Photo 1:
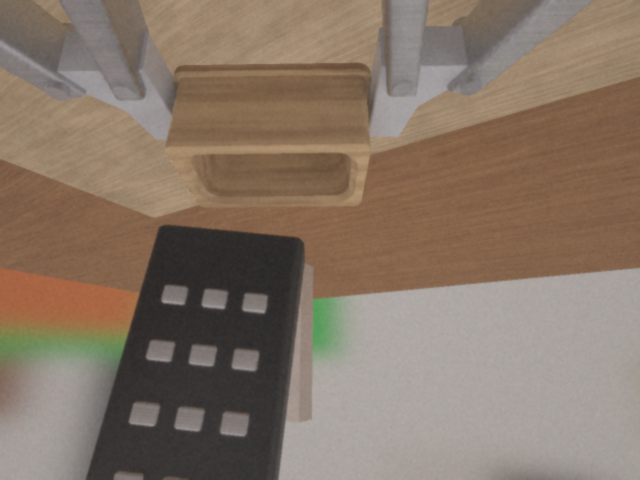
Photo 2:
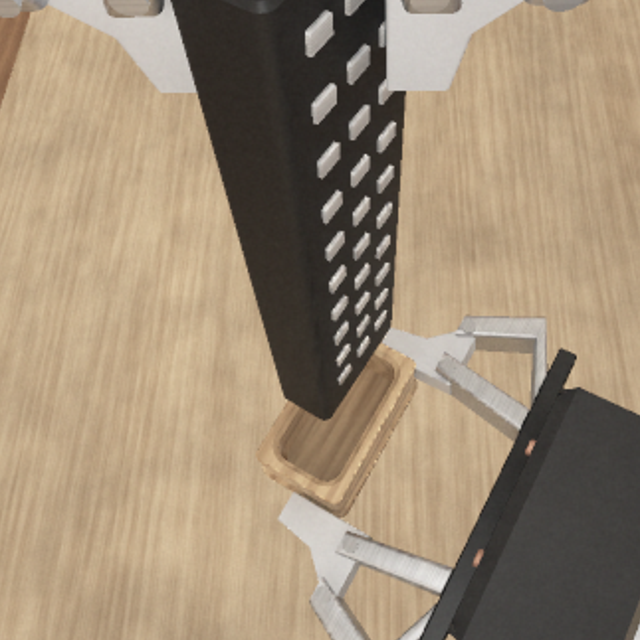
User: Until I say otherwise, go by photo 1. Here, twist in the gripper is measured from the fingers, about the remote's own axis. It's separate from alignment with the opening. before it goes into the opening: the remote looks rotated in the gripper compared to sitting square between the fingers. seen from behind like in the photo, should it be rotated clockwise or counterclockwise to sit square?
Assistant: counterclockwise

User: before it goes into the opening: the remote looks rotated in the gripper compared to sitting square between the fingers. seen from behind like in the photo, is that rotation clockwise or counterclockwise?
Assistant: clockwise

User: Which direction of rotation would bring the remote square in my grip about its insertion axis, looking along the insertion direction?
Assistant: Counterclockwise

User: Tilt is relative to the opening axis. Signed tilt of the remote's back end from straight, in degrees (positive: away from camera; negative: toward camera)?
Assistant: +3.8°

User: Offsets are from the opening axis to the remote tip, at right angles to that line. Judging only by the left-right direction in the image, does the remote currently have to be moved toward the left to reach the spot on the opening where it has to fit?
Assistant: No

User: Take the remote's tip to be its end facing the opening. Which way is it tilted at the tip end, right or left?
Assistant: right

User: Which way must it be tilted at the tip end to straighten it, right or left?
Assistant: left

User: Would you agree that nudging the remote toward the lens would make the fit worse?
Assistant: No

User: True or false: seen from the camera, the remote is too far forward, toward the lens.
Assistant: False

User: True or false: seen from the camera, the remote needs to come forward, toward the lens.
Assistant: True
